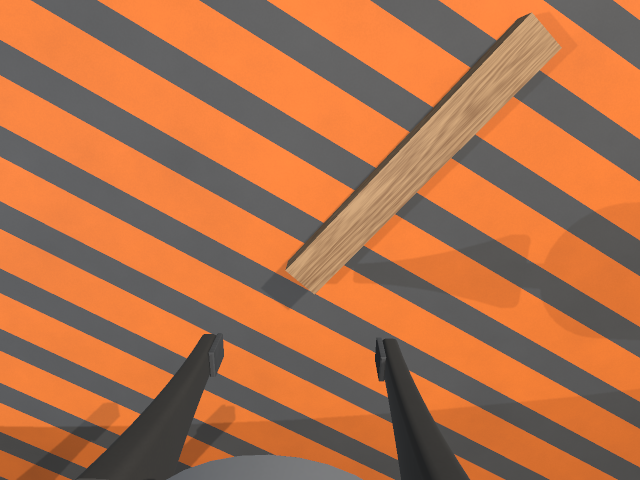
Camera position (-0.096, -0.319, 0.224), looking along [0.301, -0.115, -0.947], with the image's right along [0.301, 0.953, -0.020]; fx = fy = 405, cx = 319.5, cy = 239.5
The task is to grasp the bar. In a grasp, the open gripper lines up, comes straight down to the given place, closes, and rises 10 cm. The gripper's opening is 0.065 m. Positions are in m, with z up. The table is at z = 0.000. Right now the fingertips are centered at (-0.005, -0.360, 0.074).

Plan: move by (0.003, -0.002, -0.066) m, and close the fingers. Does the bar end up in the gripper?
No.

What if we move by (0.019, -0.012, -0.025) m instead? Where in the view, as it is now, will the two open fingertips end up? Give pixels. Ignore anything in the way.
(228, 353) and (357, 356)

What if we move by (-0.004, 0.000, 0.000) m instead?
(220, 336) and (373, 340)

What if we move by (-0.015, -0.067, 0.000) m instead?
(68, 354) and (216, 358)

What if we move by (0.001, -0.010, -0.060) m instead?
(234, 290) and (347, 293)

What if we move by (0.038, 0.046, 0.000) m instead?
(351, 388) and (499, 392)

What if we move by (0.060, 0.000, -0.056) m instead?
(283, 373) and (391, 376)
